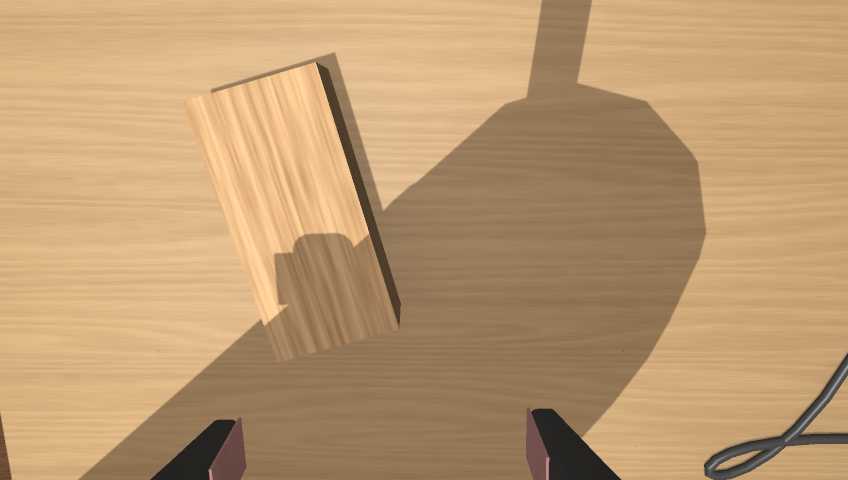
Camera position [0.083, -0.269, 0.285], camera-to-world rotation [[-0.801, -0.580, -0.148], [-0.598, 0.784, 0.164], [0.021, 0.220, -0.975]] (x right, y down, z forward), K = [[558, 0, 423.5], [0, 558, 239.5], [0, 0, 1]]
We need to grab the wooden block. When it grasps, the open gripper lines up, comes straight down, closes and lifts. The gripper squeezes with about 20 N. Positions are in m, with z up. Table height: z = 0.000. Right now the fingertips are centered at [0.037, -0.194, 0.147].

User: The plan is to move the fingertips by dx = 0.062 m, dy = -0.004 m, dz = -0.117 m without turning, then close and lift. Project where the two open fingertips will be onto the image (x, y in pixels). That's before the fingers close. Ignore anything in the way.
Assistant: [210, 220] and [379, 215]

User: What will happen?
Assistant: It's held firmly, and lifts cleanly.

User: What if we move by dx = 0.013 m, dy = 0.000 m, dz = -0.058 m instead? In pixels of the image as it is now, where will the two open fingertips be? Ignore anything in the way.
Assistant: [259, 333] and [467, 327]
